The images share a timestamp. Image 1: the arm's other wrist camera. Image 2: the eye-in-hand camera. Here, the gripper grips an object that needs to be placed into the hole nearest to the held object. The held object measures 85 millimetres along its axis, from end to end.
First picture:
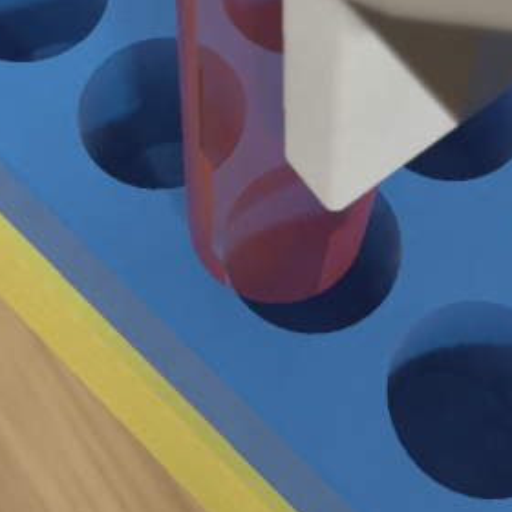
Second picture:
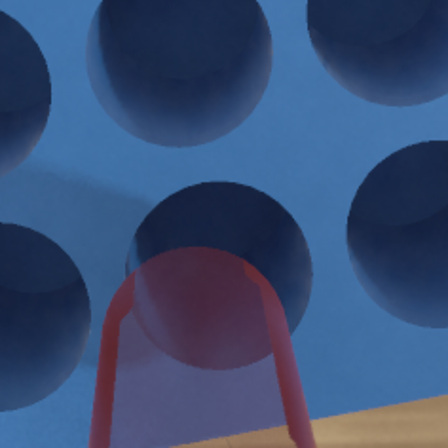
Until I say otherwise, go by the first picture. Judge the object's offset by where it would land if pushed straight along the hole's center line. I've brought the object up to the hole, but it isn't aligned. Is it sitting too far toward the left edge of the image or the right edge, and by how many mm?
The left edge, 5.2 mm
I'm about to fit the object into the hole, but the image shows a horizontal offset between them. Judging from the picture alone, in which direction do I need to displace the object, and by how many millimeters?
Right, 5.2 mm.
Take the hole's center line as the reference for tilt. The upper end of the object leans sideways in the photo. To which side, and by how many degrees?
Right, 2°
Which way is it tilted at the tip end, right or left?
left
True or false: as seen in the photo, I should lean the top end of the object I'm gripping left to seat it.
True
